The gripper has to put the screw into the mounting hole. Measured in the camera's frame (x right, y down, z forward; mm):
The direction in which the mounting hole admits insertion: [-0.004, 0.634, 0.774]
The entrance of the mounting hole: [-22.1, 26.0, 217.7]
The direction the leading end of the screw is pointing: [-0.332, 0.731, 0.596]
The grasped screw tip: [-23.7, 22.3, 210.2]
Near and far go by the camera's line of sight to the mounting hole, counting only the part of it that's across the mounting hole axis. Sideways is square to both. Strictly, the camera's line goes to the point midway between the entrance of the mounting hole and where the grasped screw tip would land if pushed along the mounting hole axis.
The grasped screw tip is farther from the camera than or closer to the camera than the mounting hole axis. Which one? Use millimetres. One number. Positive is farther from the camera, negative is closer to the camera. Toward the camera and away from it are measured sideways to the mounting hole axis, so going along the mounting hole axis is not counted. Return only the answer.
-2

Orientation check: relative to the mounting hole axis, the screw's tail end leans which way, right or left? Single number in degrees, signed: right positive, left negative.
21

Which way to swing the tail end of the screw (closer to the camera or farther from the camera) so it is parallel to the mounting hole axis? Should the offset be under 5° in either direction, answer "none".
Closer

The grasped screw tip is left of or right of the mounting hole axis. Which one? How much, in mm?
Left, 2 mm
